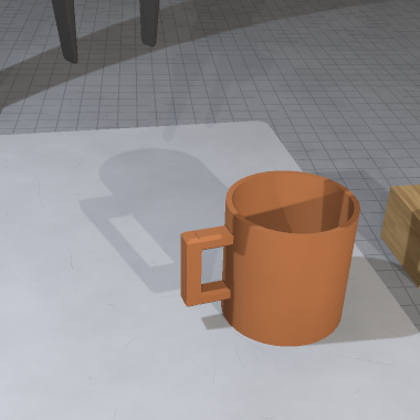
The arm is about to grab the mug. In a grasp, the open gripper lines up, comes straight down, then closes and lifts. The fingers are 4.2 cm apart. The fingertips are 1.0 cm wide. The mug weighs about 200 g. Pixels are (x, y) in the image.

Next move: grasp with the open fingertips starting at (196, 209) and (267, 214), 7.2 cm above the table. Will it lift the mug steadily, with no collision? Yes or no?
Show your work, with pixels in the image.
Way in: clear.
The fingers overlap it by 0.7 cm from their tips.
Width at the pads: 0.4 cm
Once gripped, the pads press on it about 10° from head-on.
Weight: about 200 g
Center of mass: (277, 266), 3.2 cm horizontally from the middle of where it's gripped
The pads can hold that.
Answer: Yes
